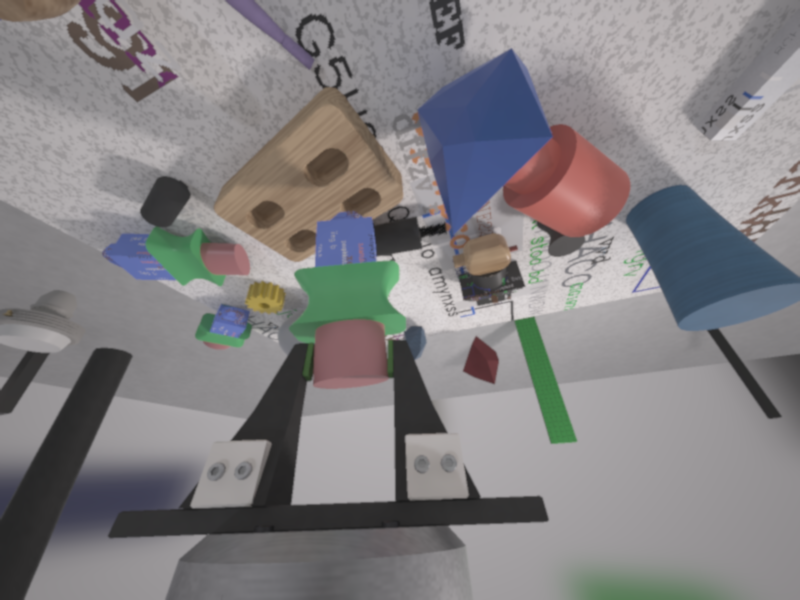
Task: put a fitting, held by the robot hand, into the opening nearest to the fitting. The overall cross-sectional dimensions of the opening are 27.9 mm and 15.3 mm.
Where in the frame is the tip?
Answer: (347,215)
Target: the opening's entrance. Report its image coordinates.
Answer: (360,204)
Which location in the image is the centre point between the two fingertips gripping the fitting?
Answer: (351,344)
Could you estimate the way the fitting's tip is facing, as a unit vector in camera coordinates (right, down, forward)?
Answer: [-0.11, -0.87, 0.48]
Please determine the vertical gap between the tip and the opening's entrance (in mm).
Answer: 16.0 mm
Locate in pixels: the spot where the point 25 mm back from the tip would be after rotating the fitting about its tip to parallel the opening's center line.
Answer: (345,247)
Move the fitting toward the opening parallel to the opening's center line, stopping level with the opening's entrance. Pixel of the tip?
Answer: (348,197)
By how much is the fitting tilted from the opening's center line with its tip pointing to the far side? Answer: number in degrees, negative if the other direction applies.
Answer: -1.5
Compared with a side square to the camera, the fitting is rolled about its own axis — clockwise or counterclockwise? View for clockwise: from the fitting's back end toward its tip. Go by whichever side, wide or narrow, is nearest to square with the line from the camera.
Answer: Counterclockwise
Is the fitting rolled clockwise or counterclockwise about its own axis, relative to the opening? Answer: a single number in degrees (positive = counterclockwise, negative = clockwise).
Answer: -33.1
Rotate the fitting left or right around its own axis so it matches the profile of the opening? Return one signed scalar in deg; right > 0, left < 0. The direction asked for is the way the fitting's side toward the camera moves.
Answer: -33.1
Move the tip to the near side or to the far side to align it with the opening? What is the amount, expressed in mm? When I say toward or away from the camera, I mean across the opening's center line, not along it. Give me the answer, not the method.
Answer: Far side, 3.7 mm
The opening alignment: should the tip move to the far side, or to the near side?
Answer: Far side
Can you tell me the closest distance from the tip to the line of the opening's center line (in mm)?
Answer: 8.2 mm
